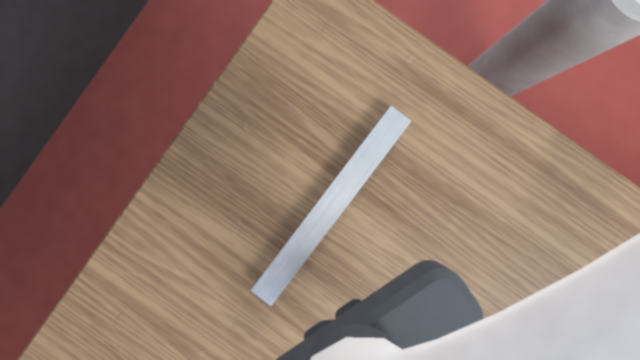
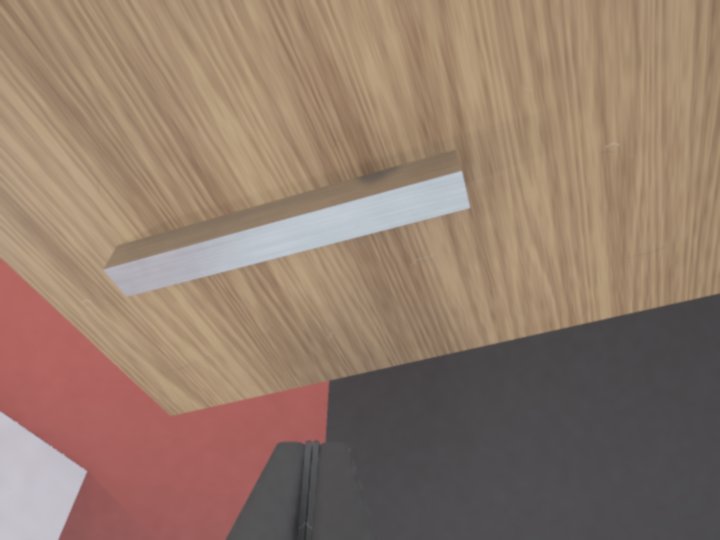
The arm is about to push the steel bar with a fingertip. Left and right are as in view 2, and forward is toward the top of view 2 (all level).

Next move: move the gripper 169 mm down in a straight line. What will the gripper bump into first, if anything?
Nothing
